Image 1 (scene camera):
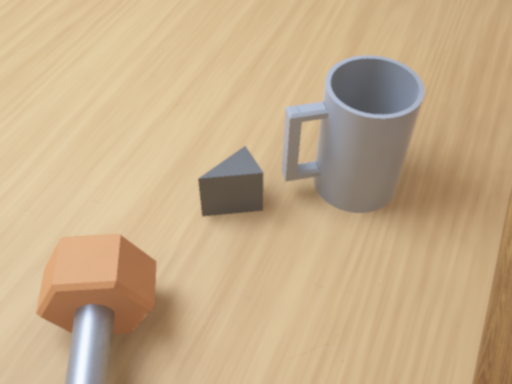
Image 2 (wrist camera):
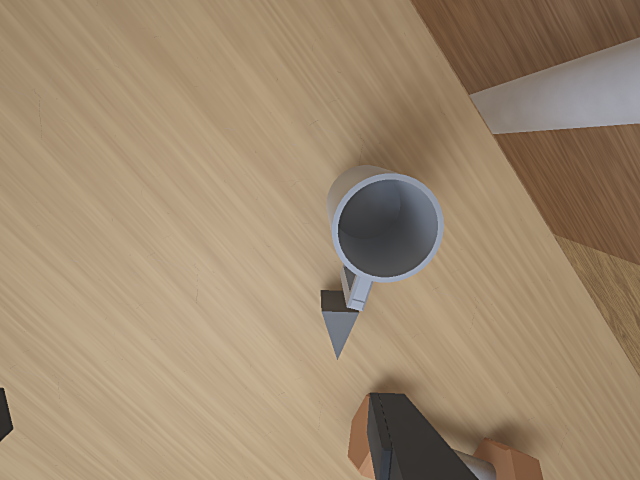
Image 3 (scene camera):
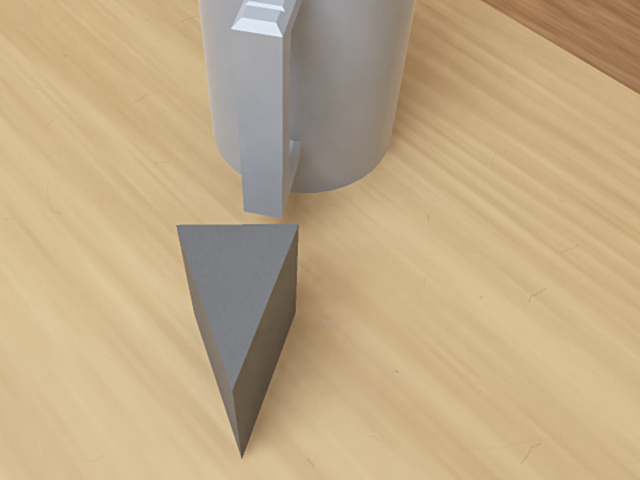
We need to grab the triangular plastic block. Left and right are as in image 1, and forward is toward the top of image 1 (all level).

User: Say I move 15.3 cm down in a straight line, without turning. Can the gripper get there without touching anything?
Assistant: No.
